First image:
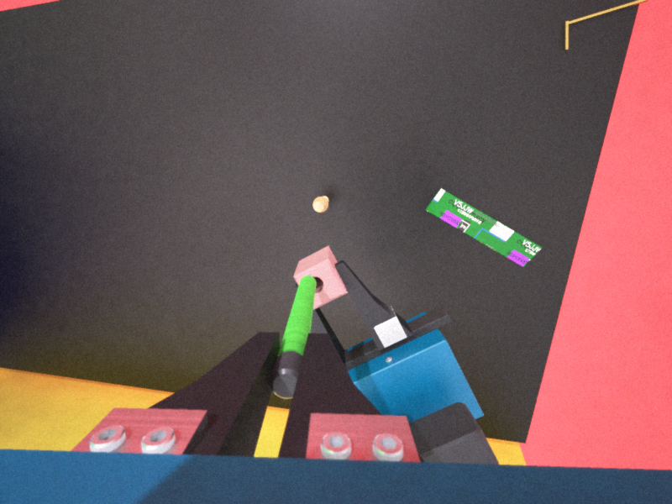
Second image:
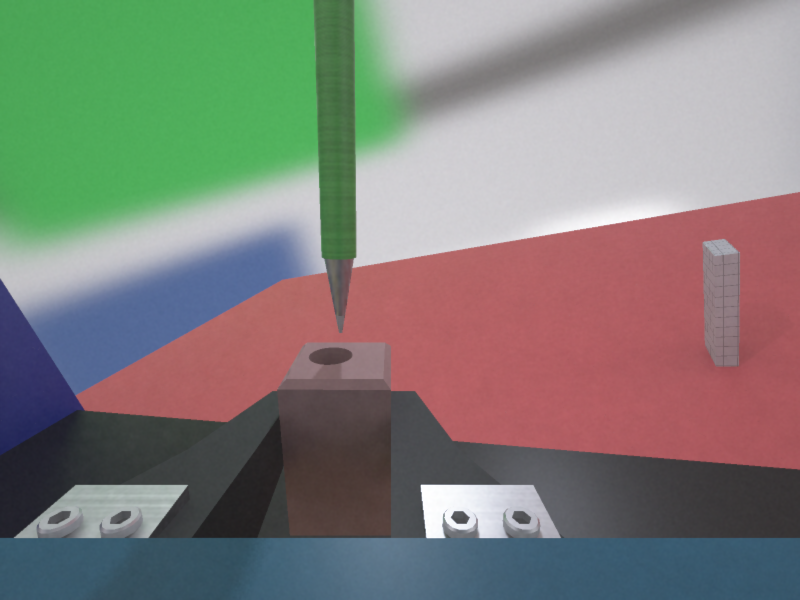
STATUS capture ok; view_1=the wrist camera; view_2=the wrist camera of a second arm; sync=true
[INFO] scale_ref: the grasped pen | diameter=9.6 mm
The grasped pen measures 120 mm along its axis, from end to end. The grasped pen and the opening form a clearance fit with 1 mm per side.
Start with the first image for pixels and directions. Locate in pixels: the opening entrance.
(314, 285)

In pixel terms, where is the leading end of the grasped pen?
(310, 273)

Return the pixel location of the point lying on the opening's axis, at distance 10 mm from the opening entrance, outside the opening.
(314, 290)

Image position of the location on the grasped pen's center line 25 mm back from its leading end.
(307, 285)

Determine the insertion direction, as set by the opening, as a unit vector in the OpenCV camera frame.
[0.00, -0.23, 0.97]

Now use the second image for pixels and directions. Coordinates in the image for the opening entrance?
(330, 355)

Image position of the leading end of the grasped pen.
(340, 332)

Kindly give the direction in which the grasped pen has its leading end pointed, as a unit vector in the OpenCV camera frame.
[-0.01, 0.97, 0.25]

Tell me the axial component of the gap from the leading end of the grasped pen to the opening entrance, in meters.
0.003

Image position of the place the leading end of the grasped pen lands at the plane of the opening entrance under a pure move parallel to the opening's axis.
(341, 343)

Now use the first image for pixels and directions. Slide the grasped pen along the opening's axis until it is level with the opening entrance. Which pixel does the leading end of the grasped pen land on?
(310, 272)

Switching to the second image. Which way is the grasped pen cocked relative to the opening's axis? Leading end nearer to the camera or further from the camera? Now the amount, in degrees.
1° nearer

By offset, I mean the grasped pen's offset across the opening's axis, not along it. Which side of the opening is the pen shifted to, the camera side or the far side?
The far side, 9 mm.

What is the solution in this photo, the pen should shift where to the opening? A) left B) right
A

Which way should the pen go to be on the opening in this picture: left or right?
left

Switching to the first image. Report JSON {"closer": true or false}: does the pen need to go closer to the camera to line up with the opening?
{"closer": false}
